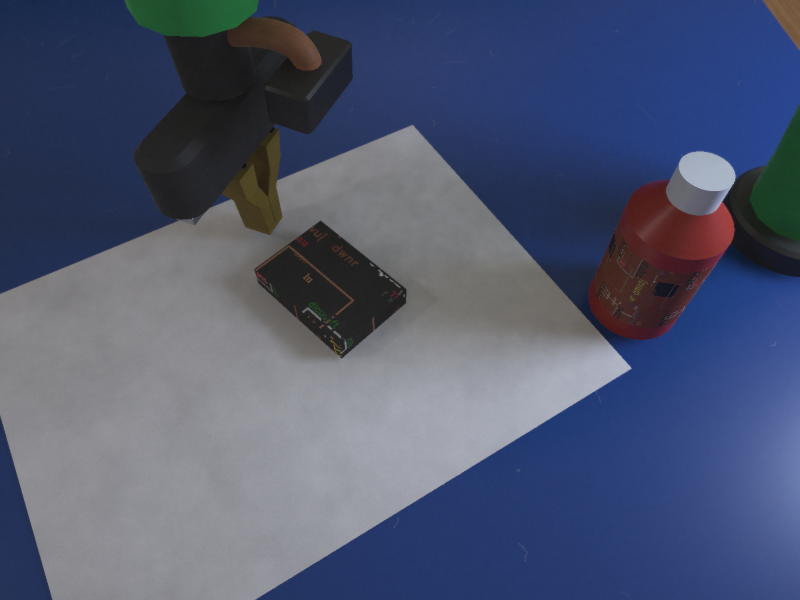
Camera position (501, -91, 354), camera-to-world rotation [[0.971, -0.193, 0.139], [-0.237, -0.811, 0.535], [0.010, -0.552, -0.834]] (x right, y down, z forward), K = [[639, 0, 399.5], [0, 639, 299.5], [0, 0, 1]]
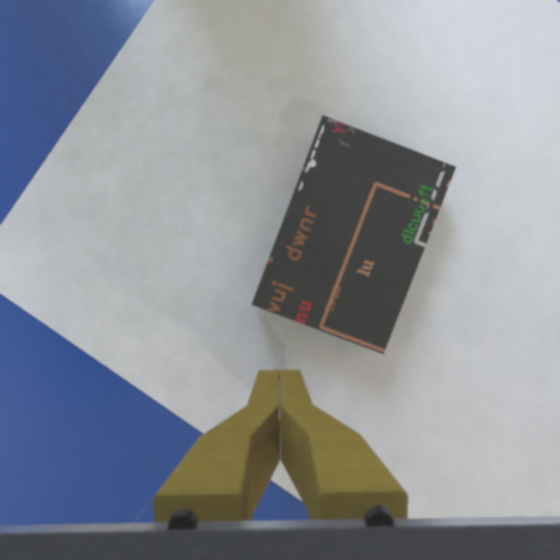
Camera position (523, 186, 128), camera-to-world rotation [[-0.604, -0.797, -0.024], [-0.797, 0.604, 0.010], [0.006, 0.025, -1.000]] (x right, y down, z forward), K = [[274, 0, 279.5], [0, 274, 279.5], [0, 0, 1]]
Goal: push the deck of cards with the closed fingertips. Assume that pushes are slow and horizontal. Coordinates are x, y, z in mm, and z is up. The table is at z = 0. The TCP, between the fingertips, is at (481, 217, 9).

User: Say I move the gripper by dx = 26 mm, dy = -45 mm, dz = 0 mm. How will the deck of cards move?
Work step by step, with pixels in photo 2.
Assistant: The push goes from (279, 392) to (326, 283).
In photo 2, it goes mostly up.
The center of mass is at (348, 238).
The push's line passes through the center of mass.
Pushing up, through the center of mass, slides it with almost no turn.
Answer: It slides along with almost no turn.
